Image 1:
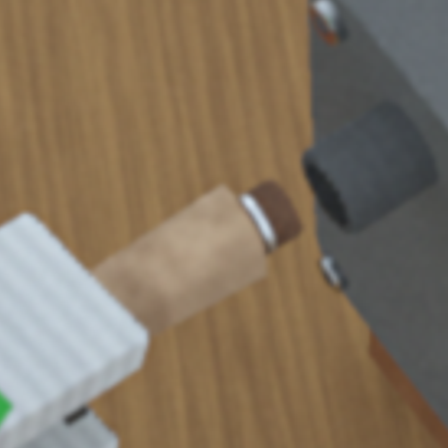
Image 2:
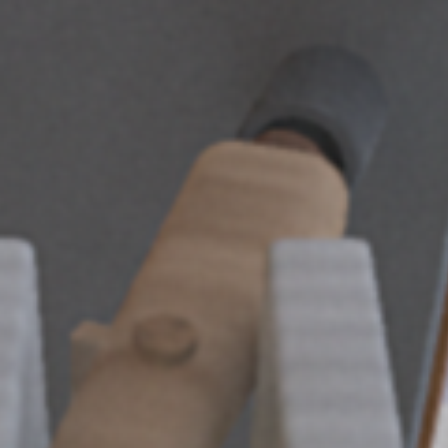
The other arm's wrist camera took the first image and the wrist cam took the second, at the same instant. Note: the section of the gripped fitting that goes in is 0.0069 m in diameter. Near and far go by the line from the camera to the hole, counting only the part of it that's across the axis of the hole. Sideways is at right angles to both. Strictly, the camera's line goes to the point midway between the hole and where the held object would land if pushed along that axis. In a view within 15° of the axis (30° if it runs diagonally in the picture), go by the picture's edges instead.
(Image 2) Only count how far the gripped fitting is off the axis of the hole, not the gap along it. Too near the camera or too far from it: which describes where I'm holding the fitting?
Too near the camera.
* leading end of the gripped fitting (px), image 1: (285, 206)
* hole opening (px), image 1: (326, 194)
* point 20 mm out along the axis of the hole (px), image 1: (173, 292)
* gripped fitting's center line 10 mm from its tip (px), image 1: (207, 252)
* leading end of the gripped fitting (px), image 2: (284, 170)
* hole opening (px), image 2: (296, 161)
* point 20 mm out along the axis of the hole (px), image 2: (229, 291)
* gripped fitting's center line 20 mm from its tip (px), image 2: (213, 300)
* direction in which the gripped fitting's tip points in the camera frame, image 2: [0.31, -0.57, 0.76]
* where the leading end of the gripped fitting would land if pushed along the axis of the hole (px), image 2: (297, 145)
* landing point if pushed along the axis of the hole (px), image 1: (319, 185)
